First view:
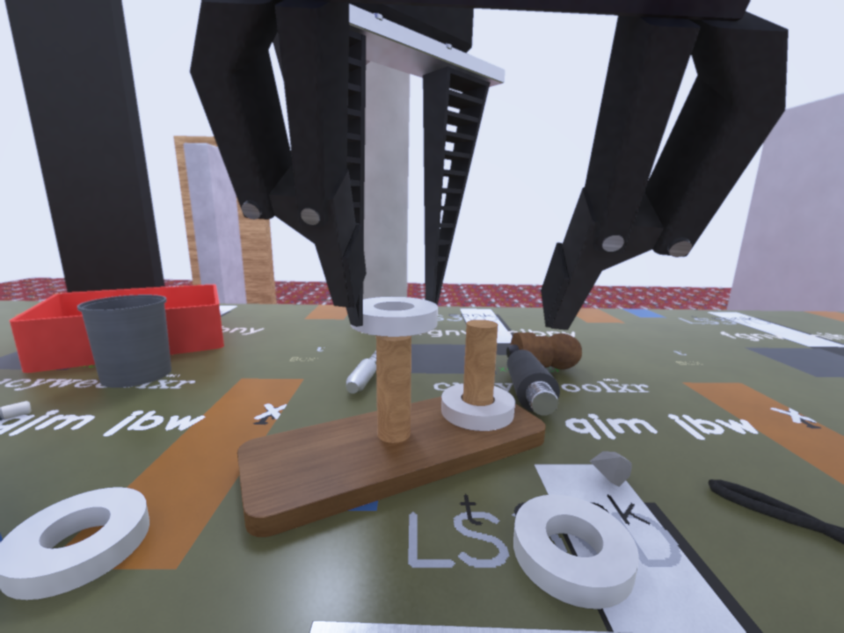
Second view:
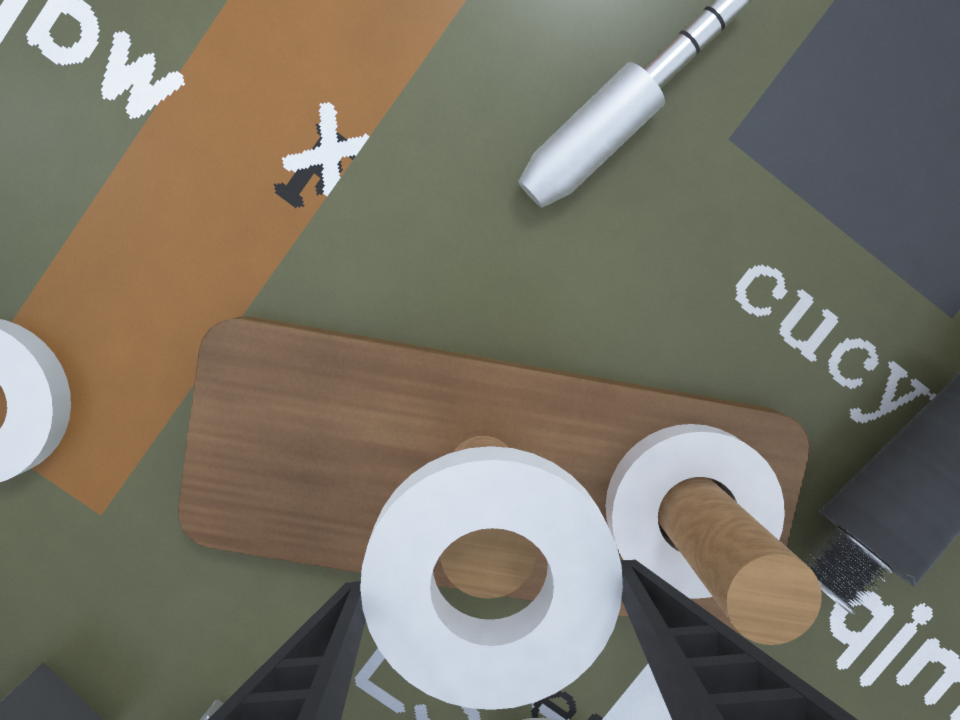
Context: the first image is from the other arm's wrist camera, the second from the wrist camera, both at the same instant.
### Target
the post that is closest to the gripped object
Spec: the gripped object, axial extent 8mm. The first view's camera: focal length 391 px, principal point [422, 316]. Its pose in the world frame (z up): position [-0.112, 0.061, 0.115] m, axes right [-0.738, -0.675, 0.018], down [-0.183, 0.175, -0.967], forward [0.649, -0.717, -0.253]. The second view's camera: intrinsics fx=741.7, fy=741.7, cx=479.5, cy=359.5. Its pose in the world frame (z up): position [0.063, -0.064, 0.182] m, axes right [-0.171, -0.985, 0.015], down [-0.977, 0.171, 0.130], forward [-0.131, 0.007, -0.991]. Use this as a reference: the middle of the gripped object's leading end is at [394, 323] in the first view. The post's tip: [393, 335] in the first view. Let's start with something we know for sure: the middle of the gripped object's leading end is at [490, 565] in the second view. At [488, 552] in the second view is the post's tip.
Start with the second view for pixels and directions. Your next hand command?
It's lined up and straight, so slide it straight on.
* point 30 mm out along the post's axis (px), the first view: [393, 271]
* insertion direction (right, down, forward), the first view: [-0.02, 0.97, 0.25]
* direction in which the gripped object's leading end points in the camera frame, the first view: [-0.02, 0.97, 0.25]
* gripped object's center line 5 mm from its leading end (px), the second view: [491, 578]
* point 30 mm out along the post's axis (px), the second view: [494, 641]
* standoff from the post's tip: 0.006 m
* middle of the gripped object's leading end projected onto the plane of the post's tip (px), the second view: [489, 551]
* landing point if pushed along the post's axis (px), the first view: [394, 335]
